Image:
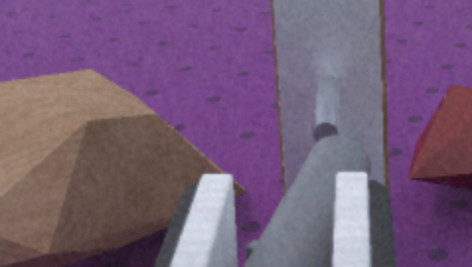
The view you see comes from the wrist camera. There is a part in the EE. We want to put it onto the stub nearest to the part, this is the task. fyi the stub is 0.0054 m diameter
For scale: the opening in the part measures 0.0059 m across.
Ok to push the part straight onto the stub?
No. Swing the part's back end 14° right and 7° to the near side, pivoting on its leading end. Move the part 3.4 mm left and 1.1 mm to the far side. Then guide it straight on.
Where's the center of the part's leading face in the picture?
x=340, y=162
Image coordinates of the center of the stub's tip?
x=325, y=134
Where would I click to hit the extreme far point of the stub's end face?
x=325, y=145
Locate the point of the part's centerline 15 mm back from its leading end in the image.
x=319, y=207
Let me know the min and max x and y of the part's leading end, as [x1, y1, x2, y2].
[310, 134, 371, 190]
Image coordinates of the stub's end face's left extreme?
x=312, y=133
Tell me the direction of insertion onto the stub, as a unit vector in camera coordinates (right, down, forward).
[-0.02, -0.26, 0.96]
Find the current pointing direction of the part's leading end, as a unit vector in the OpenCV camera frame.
[0.23, -0.35, 0.91]
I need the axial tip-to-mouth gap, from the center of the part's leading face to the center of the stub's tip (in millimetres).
14.8 mm
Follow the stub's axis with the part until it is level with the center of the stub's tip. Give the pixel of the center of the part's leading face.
x=341, y=130
